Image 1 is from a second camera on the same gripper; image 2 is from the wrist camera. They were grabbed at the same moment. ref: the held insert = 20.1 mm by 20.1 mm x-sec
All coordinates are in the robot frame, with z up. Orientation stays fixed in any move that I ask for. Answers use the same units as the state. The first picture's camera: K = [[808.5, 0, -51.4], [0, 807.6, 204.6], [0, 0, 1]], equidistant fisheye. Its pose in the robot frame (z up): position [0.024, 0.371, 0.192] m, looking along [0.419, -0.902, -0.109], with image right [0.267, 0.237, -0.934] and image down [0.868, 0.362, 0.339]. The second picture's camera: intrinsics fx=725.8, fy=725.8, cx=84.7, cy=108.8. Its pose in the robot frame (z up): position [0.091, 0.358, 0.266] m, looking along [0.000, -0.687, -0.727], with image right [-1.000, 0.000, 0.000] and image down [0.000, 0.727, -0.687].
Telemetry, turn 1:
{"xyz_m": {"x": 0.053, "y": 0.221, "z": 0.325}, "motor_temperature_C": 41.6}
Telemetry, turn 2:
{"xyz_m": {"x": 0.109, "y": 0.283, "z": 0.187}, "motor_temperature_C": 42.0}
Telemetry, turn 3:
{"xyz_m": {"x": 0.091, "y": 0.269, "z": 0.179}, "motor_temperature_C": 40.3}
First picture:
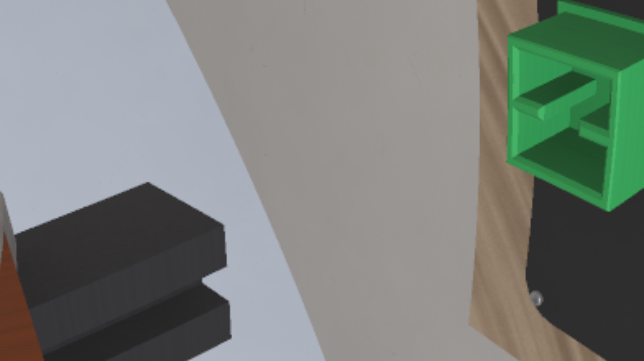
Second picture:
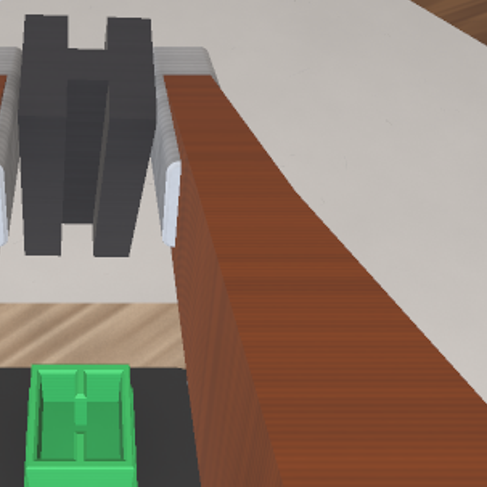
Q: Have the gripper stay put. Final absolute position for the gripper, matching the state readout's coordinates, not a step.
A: {"x": 0.091, "y": 0.269, "z": 0.179}
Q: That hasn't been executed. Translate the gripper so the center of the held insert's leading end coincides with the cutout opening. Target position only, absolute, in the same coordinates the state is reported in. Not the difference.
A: {"x": 0.091, "y": 0.279, "z": 0.098}
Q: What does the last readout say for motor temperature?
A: 40.3 C
